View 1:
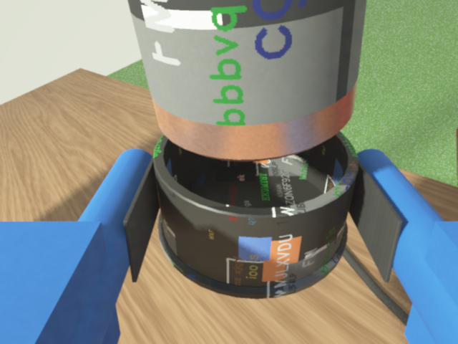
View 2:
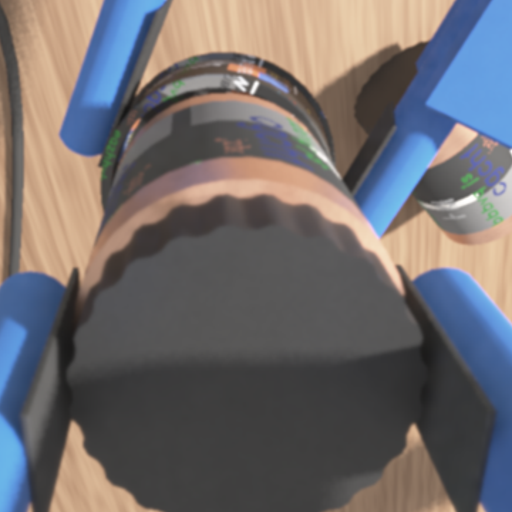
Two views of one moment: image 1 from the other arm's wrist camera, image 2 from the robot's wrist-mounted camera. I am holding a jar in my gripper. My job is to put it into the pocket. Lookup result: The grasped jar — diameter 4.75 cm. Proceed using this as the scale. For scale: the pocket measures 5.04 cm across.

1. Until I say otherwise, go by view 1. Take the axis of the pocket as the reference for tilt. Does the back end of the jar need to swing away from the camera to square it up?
Yes

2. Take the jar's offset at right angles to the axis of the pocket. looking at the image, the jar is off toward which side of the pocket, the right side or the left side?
the left side

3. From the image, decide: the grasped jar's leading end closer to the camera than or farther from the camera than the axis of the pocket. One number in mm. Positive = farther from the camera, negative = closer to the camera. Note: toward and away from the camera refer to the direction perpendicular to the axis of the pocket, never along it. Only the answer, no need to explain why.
-4

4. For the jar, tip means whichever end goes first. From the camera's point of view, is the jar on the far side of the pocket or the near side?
The near side

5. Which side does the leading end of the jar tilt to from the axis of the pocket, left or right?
Right
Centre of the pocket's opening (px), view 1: [254, 148]
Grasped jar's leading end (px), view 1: [253, 108]
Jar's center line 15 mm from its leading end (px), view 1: [249, 49]
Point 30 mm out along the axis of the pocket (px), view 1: [259, 38]
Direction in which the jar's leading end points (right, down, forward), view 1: [0.10, 0.78, 0.61]
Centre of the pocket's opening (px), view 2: [215, 196]
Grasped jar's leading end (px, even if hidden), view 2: [222, 203]
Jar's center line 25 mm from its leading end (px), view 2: [227, 244]
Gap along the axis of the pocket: 14 mm
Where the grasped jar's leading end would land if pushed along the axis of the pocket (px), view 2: [226, 184]
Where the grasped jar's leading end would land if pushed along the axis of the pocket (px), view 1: [252, 155]

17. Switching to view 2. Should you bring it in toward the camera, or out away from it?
Out away from it

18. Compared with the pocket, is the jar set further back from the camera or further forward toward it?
Further forward
